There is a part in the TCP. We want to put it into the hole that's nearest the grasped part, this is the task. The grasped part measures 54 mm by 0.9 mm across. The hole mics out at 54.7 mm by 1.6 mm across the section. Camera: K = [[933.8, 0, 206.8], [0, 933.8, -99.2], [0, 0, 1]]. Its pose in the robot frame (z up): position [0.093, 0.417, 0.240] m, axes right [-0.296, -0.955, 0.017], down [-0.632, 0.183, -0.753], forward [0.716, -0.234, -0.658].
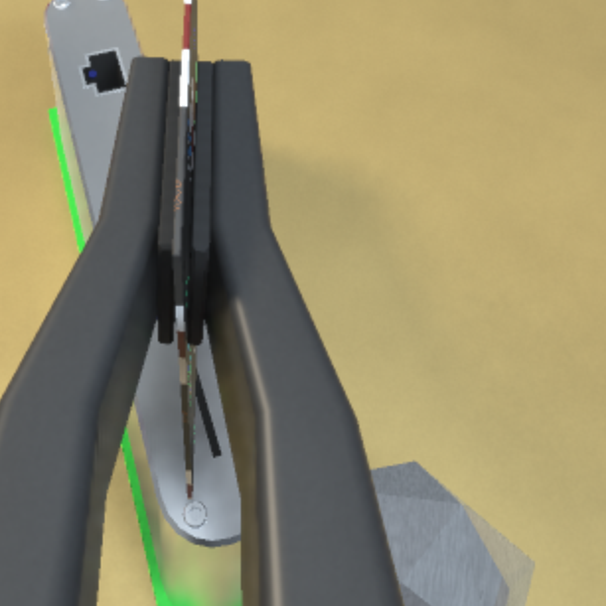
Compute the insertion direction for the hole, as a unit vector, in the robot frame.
[0.00, 0.00, -1.00]
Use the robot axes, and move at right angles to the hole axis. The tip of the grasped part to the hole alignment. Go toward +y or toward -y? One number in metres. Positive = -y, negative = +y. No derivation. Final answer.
-0.0016
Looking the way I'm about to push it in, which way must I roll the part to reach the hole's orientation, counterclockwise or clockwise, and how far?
Counterclockwise, 18°.
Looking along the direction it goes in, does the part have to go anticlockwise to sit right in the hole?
Yes
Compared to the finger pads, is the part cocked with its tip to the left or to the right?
right
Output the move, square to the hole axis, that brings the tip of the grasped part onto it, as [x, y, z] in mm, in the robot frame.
[7.7, 1.6, 0.0]
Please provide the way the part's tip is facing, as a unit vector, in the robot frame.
[0.02, -0.03, -1.00]
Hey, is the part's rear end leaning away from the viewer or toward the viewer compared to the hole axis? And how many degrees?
toward, 1 deg
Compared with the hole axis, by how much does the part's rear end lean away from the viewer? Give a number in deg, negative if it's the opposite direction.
-1
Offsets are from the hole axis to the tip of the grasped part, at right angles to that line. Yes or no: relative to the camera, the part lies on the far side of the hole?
No
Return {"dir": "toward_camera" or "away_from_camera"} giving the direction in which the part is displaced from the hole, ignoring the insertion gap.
{"dir": "toward_camera"}
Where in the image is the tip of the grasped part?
(194, 336)
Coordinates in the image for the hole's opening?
(175, 310)
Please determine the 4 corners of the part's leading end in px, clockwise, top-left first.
(196, 211), (200, 211), (193, 490), (187, 490)
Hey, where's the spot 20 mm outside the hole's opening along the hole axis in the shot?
(175, 260)
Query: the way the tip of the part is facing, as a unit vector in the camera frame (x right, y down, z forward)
[0.00, 0.74, 0.68]
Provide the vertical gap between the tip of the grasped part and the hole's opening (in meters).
0.0043 m
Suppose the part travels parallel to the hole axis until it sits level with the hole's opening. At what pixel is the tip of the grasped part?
(194, 346)
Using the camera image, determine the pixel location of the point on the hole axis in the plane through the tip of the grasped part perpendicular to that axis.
(175, 300)
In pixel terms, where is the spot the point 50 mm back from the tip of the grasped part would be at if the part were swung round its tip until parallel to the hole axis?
(197, 191)
